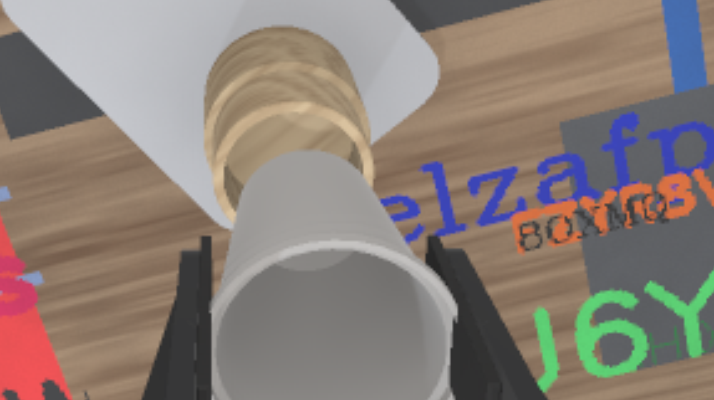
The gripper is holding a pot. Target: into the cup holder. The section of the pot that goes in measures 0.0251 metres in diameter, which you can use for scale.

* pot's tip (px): x=306, y=212
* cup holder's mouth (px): x=293, y=176
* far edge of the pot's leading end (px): x=316, y=271
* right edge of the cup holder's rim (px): x=363, y=165
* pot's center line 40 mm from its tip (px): x=329, y=343
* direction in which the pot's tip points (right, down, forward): [0.00, -0.30, 0.95]
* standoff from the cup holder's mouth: 29.1 mm
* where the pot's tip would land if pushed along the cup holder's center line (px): x=293, y=144

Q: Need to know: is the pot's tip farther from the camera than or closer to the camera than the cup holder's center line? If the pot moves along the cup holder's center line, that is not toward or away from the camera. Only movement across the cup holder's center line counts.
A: closer

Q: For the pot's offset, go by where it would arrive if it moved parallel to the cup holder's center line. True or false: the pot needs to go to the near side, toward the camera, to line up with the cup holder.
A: False

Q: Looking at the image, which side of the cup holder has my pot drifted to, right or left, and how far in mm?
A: Right, 1.2 mm

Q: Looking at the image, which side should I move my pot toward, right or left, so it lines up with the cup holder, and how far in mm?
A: Left, 1.2 mm

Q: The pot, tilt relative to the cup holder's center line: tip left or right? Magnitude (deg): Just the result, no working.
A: 0°
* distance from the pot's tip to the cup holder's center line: 7.5 mm
